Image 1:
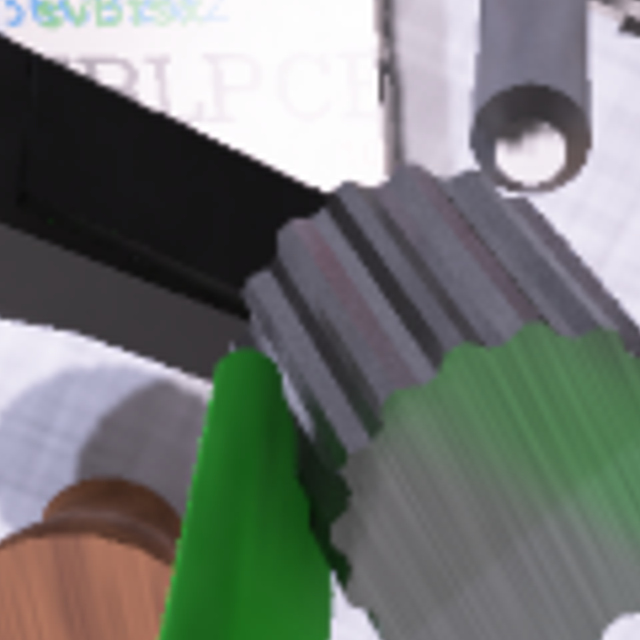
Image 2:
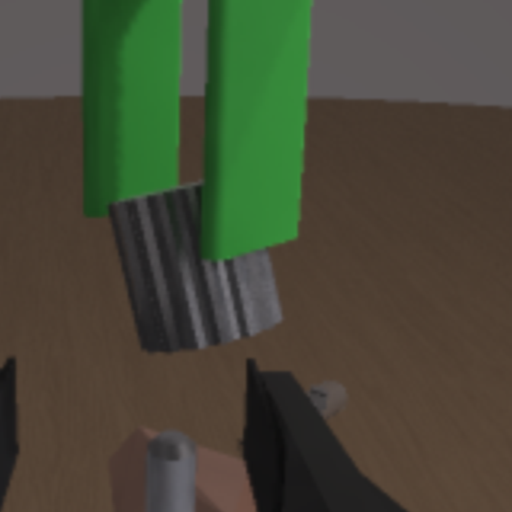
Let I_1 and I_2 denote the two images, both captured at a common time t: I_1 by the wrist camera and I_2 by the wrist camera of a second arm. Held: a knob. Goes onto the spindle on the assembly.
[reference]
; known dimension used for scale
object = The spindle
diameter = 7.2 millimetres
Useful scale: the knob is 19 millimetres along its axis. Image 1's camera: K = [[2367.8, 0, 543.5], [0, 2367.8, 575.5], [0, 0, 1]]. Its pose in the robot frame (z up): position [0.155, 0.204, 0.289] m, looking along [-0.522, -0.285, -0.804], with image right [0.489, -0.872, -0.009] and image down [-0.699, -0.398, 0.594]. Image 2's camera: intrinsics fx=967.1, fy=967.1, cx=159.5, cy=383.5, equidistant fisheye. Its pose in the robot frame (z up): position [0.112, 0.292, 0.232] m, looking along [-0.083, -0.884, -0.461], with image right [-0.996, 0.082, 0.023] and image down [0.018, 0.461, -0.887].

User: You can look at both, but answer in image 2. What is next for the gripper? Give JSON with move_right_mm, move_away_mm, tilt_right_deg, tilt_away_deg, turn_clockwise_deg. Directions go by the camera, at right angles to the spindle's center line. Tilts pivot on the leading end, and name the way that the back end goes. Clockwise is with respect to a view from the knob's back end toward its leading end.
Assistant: {"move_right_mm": -4.8, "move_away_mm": 4.2, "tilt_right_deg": 15, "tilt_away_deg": -14, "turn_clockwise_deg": 0}
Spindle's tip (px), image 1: (530, 151)
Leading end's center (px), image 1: (408, 331)
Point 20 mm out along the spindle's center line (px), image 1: (525, 325)
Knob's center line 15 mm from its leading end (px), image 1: (498, 464)
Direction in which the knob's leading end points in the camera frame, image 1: [-0.33, -0.51, 0.79]
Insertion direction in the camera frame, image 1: [0.01, -0.59, 0.80]
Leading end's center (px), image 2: (211, 332)
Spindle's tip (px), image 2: (172, 437)
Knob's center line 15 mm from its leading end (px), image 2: (186, 219)
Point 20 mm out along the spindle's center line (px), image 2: (176, 307)
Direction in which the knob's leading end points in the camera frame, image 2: [0.22, 0.95, 0.21]
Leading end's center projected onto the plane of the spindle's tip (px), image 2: (205, 454)
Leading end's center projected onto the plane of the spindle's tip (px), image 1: (425, 171)

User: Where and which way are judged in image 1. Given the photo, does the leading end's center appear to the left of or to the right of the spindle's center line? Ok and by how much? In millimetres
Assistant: Left, 6 mm

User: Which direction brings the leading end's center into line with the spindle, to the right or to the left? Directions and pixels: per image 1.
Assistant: Right
